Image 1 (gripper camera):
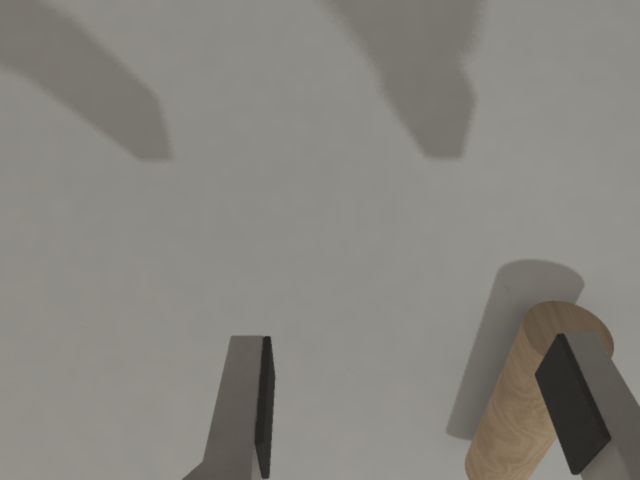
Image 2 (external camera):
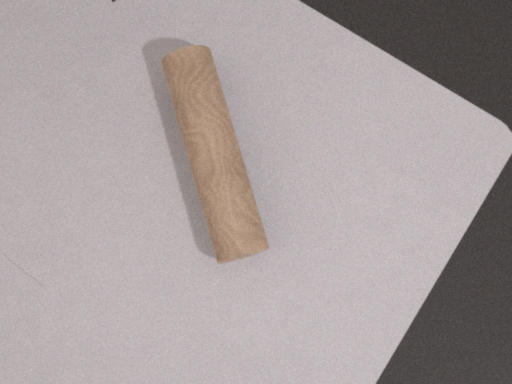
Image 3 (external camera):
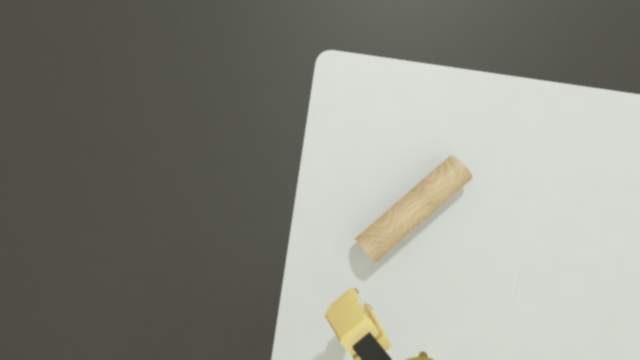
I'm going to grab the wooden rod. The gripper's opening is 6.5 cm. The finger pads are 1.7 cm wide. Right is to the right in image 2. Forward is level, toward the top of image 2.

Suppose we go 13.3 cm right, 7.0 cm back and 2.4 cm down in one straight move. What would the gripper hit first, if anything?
The wooden rod
